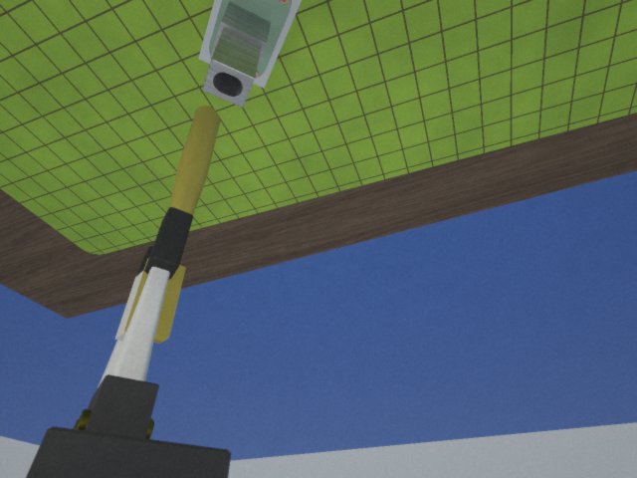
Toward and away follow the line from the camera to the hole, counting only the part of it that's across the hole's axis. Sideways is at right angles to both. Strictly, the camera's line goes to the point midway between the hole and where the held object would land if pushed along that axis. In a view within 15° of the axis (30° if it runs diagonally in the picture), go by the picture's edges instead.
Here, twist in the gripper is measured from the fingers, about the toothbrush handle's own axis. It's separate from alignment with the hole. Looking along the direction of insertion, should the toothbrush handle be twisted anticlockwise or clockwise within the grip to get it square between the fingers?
anticlockwise
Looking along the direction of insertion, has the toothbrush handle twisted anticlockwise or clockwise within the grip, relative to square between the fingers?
clockwise
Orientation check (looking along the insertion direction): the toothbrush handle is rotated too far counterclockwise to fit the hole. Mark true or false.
False
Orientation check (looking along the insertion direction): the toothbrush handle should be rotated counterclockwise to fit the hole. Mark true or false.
True
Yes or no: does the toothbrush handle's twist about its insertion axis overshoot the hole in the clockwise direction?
Yes
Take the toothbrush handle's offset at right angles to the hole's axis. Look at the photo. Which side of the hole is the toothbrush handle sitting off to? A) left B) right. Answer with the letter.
A
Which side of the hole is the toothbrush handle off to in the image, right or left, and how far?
Left, 4.2 mm
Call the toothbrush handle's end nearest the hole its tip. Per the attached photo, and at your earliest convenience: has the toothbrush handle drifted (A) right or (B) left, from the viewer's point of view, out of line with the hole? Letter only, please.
B
